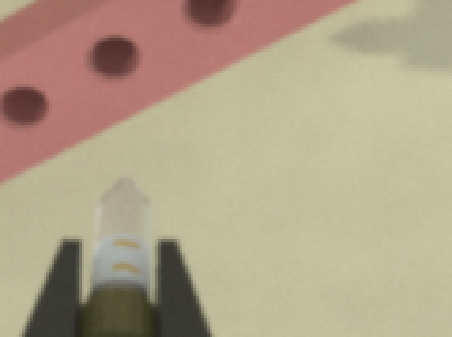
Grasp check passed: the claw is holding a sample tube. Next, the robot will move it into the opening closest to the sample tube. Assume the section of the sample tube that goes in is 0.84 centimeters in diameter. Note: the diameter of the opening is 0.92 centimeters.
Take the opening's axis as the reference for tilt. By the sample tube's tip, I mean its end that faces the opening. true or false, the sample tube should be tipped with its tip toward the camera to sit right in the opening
true
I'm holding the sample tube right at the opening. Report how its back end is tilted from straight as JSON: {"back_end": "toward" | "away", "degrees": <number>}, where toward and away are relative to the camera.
{"back_end": "toward", "degrees": 3}
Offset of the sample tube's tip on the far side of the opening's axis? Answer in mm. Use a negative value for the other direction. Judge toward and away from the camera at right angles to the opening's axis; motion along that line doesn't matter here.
6
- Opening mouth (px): (115, 60)
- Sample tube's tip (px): (126, 180)
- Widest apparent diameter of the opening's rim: 50 px
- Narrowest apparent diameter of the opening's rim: 41 px
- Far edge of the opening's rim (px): (115, 80)
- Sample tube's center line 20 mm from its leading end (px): (121, 267)
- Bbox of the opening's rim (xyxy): [90, 39, 140, 80]
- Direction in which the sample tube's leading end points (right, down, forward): [-0.03, -0.49, 0.87]
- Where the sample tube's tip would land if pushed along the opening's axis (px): (127, 86)
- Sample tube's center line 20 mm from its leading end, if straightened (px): (124, 273)
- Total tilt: 4°
